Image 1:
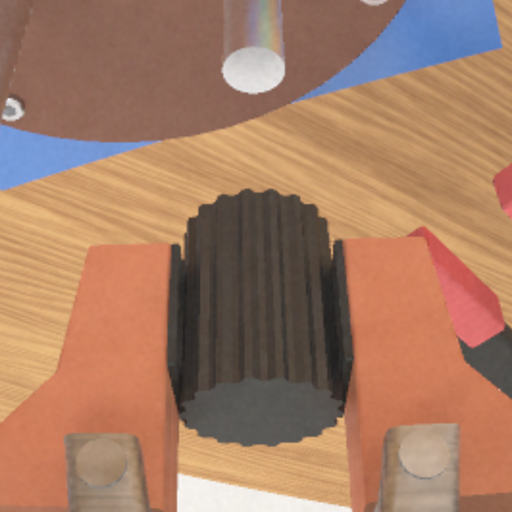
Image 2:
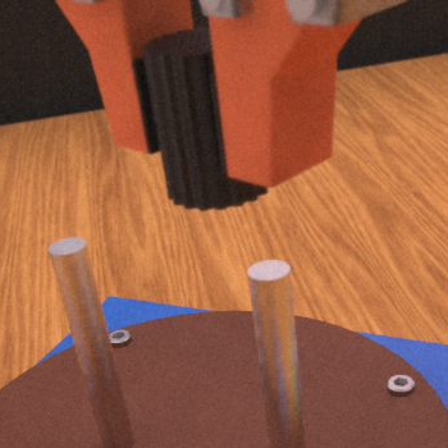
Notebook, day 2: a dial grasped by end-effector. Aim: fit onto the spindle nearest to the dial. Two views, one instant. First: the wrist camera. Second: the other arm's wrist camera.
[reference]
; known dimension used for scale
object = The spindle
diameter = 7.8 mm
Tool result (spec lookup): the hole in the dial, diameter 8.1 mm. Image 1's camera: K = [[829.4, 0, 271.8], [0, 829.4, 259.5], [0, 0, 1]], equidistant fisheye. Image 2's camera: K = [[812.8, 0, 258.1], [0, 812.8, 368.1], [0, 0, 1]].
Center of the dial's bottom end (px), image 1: [256, 235]
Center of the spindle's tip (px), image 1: [253, 70]
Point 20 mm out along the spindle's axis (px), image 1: [256, 193]
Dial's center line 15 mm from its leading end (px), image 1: [259, 346]
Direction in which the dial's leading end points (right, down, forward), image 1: [-0.03, -0.82, 0.58]
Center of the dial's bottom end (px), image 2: [220, 188]
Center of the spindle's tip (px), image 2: [268, 269]
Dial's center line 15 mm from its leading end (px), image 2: [207, 95]
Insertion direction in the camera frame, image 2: [0.10, 0.81, 0.57]
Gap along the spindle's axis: 18.9 mm
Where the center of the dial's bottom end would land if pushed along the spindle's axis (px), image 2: [234, 290]
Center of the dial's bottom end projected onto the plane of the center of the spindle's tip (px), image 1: [254, 120]

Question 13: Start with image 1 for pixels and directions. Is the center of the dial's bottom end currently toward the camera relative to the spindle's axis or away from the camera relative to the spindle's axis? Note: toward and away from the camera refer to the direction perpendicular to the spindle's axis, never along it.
Away
